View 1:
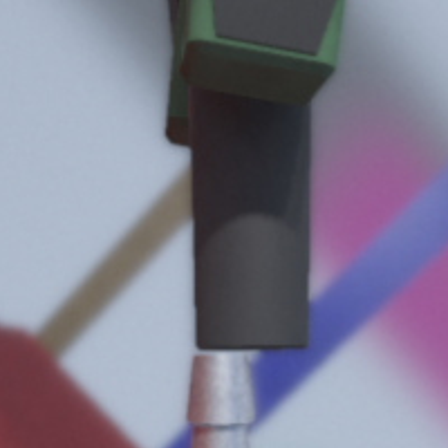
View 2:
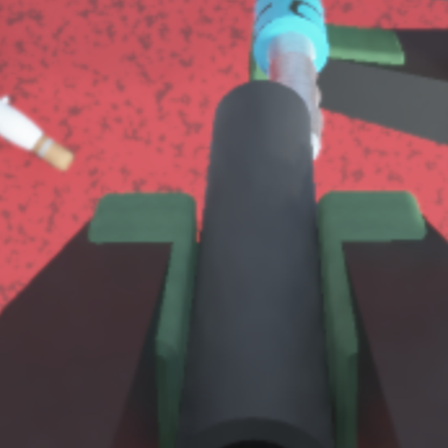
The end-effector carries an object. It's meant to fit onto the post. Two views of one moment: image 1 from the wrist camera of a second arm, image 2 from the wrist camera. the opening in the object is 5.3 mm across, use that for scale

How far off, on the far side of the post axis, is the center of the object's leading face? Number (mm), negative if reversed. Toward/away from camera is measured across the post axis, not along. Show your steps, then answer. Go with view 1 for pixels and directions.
View 1: leading end at (252,350), post at (220,354)
View 2: leading end at (262,121), post at (297,146)
Let g be the gap along the axis, d the offset away from view 1's camera, and s the offset to the right in view 1
s ≈ 2.2 mm
In view 1 it looks 0.2 mm out along the axis: 1.0 g = 0.2
In view 2 it looks -2.8 mm across the axis (right is positive): -0.98 d + 0.21 s = -2.8
Solving: g = 0.2 mm, d = 3.3 mm
So: 3.3
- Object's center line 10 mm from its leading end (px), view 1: (251,198)
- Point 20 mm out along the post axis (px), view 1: (220,13)
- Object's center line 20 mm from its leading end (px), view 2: (258,277)
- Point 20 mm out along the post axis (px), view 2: (307,304)
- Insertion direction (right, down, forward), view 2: [-0.01, -0.36, 0.93]
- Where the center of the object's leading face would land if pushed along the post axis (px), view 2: (262,119)
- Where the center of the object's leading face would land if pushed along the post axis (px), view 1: (251,354)
